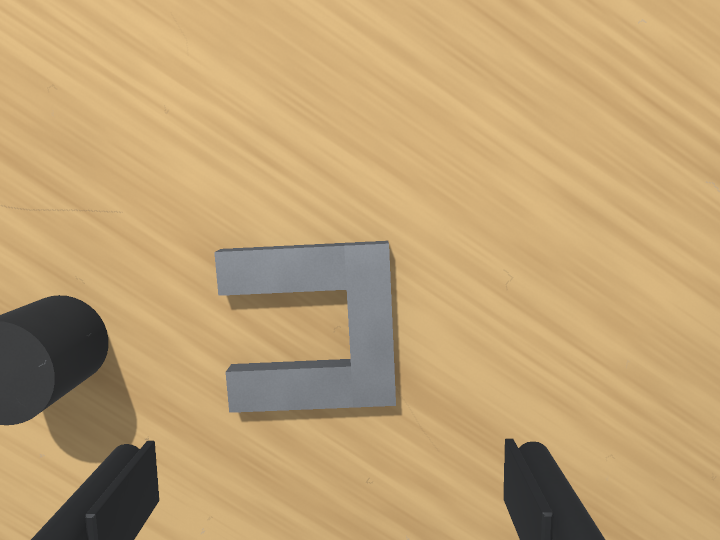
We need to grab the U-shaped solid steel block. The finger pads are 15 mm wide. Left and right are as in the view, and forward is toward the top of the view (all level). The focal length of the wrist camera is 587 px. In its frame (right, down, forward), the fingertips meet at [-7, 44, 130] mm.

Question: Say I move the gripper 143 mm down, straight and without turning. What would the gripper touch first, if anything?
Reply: The table

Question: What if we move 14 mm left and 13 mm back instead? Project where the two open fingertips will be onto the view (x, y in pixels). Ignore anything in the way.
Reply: [98, 523] and [437, 522]

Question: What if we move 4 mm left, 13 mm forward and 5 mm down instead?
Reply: [146, 408] and [484, 405]

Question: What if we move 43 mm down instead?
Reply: [209, 397] and [470, 395]

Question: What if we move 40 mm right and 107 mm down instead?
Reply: [352, 338] and [545, 336]

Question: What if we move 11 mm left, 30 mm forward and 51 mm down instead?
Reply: [176, 292] and [432, 289]
